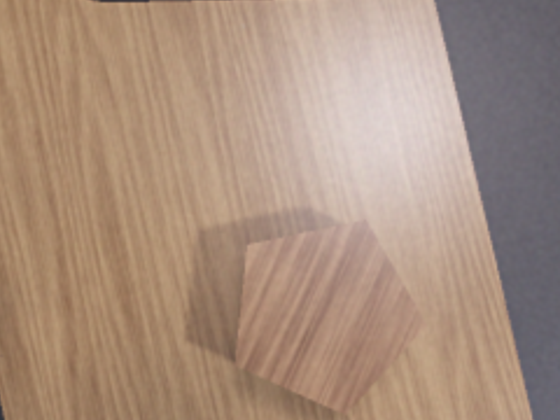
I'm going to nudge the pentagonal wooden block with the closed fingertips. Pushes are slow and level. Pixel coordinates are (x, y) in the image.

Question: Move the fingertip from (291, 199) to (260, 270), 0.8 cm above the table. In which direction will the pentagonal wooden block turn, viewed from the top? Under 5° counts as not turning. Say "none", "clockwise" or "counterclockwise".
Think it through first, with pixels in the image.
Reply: In the image, it goes mostly down.
The center of mass is at (323, 314).
The push's line passes left of the center of mass.
Pushing down, left of the center of mass, turns it counterclockwise.
Answer: counterclockwise
